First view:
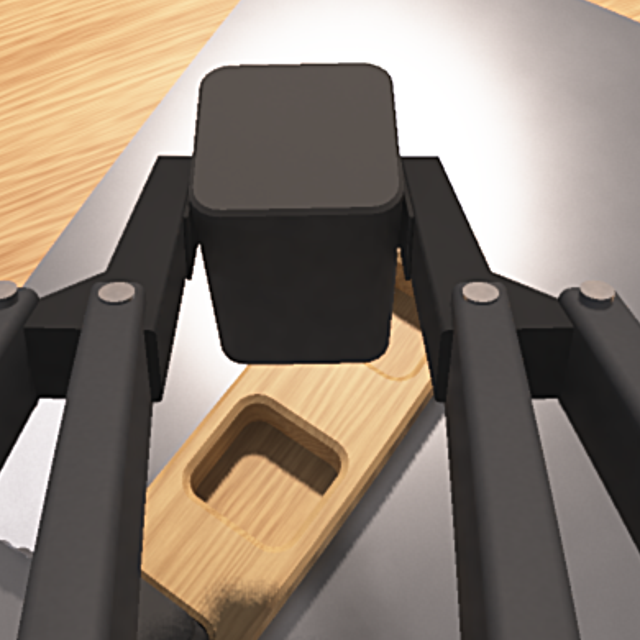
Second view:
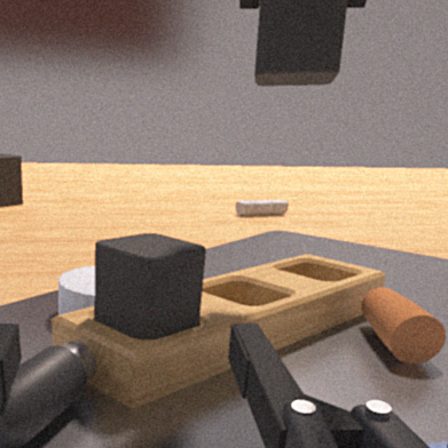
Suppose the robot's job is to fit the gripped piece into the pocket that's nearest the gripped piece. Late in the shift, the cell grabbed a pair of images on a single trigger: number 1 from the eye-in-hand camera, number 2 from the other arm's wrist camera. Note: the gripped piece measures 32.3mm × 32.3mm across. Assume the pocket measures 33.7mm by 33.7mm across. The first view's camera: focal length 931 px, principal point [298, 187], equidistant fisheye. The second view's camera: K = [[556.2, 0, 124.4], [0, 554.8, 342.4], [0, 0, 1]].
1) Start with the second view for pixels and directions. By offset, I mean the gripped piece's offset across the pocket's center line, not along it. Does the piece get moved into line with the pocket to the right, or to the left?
left

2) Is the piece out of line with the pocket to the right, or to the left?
right

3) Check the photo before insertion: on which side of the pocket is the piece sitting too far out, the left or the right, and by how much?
The right, 9.6 mm

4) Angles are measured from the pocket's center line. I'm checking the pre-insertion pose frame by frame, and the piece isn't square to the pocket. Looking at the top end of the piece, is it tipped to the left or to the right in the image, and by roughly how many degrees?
To the left, about 2.5°

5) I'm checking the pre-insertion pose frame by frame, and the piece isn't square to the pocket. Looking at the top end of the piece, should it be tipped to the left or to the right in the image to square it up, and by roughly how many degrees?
To the right, about 2.5°

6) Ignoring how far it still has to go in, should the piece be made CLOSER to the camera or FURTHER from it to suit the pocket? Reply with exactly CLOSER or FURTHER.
CLOSER

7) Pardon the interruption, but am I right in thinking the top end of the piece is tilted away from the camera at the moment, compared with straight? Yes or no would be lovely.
Yes

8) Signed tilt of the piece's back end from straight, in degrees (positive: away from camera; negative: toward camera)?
+6.1°

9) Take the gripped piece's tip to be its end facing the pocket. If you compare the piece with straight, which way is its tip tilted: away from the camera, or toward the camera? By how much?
Toward the camera, 6.1 degrees
